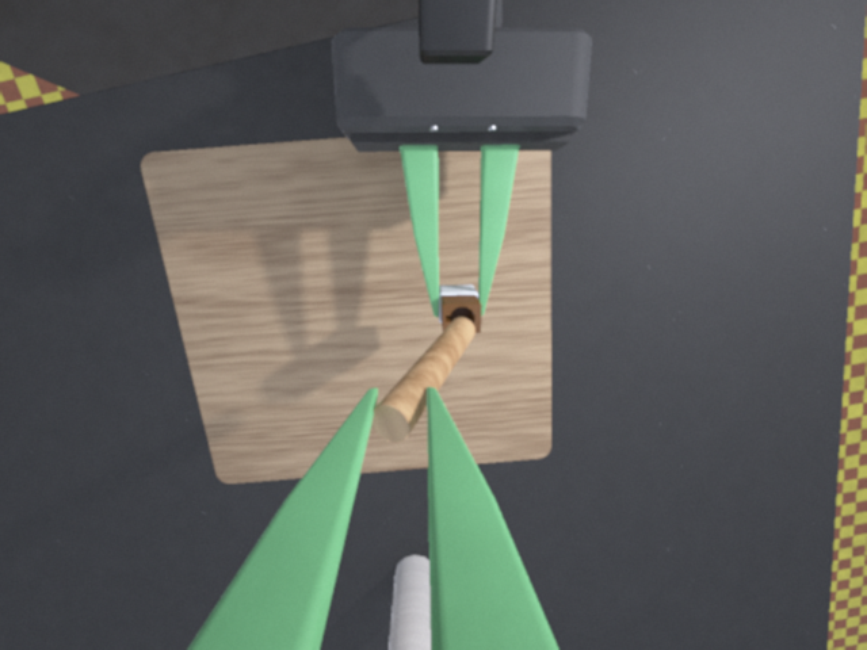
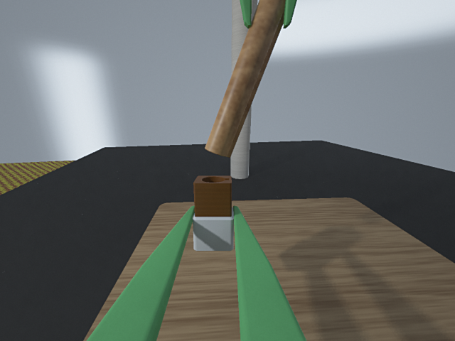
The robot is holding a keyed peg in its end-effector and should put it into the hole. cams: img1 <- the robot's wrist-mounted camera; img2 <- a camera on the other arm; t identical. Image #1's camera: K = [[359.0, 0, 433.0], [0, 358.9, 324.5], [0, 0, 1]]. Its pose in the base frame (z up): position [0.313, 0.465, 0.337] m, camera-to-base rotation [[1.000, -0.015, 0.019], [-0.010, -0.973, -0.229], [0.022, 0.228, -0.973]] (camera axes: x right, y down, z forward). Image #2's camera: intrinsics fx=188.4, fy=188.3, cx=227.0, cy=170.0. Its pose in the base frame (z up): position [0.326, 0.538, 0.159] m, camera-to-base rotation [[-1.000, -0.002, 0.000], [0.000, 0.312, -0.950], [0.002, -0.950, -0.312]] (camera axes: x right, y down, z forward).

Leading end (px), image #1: (462, 329)
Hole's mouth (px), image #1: (462, 319)
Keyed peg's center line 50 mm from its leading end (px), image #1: (433, 367)
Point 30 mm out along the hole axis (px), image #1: (467, 335)
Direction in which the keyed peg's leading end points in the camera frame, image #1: [0.34, -0.34, 0.88]
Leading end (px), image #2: (215, 152)
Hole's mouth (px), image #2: (213, 179)
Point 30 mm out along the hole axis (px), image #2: (212, 135)
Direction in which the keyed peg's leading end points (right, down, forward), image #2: [-0.36, 0.92, 0.17]
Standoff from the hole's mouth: 18 mm
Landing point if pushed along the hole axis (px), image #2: (216, 178)
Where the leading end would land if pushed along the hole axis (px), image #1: (459, 320)

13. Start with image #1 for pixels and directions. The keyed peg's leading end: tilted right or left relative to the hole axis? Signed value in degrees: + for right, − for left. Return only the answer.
+21

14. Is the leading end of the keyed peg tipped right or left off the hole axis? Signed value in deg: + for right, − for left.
+21

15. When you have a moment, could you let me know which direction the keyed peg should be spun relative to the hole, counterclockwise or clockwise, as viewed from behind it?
Clockwise

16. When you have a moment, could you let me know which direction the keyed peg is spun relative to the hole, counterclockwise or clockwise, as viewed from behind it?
Counterclockwise

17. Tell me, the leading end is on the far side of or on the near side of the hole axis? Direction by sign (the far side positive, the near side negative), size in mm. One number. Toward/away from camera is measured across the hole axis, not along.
0

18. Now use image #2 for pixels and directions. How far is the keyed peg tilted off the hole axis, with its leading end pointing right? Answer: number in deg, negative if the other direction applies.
-21

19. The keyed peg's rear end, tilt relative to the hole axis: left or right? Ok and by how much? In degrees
Right, 21°
